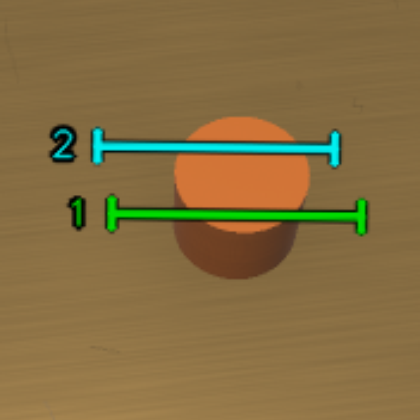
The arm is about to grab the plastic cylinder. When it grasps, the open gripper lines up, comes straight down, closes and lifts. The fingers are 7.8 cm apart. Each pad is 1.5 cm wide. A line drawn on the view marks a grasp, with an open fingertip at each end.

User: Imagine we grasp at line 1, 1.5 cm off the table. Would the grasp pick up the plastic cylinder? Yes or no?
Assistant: Yes
